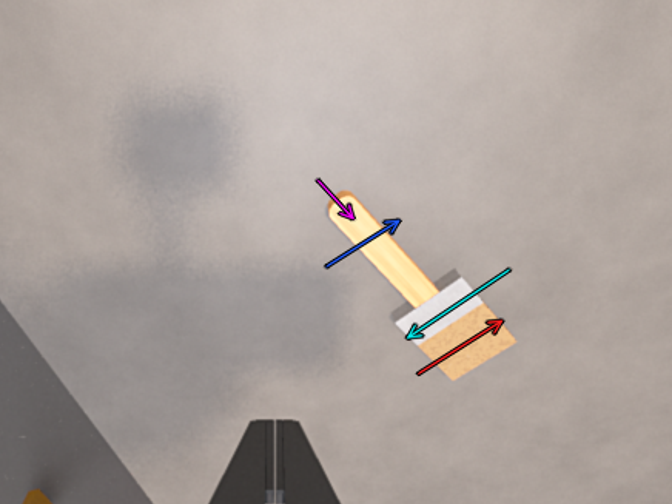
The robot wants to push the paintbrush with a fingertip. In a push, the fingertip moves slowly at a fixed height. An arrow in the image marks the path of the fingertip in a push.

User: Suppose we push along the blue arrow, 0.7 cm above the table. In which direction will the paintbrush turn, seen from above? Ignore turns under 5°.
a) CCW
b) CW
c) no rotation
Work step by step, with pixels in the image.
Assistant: The push goes from [326, 266] to [398, 220].
In the image, it goes mostly right.
The center of mass is at [429, 300].
The push's line passes above the center of mass.
Pushing right, above the center of mass, turns it clockwise.
Answer: b
